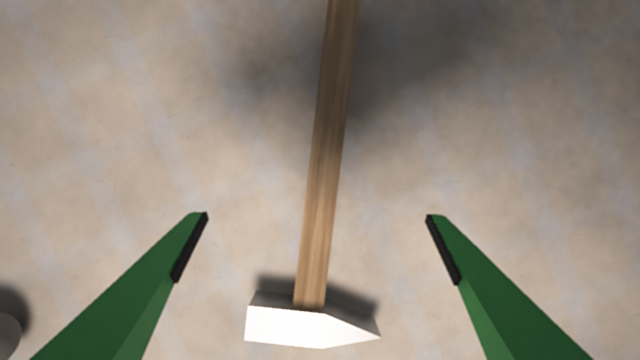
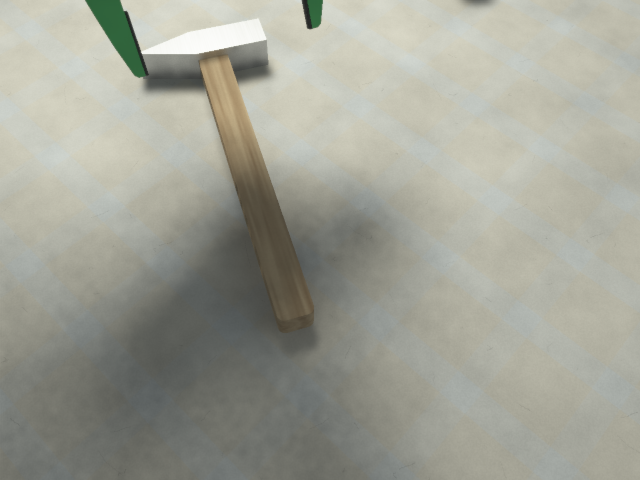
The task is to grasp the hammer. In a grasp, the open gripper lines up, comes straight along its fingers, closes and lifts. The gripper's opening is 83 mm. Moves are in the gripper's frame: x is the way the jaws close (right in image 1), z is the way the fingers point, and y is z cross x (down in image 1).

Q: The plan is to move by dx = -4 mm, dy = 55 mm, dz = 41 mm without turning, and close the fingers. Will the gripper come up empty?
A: Yes.

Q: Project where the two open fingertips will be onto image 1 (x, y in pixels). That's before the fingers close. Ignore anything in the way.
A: (241, 240) and (378, 241)
